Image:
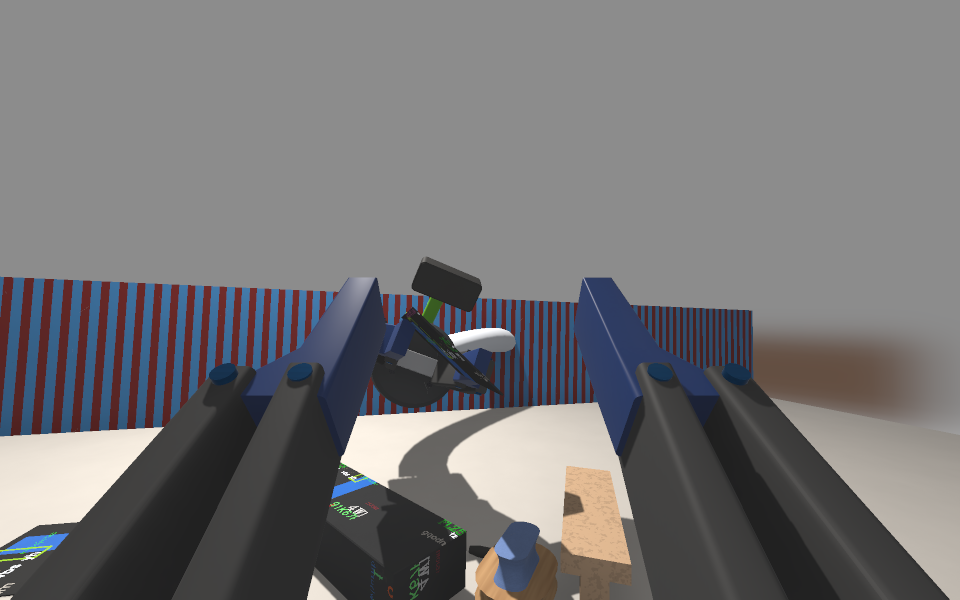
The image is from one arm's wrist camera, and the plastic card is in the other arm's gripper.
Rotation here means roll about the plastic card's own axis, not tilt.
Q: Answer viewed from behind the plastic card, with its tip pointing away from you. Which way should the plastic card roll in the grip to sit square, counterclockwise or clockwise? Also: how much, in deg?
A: 23° clockwise
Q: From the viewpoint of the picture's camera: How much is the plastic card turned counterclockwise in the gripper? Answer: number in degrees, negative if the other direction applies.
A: -23
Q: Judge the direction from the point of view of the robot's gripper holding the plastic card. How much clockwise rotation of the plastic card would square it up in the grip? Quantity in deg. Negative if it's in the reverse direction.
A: 23
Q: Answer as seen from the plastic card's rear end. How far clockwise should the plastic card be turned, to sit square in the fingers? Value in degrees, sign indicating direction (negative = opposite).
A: 23
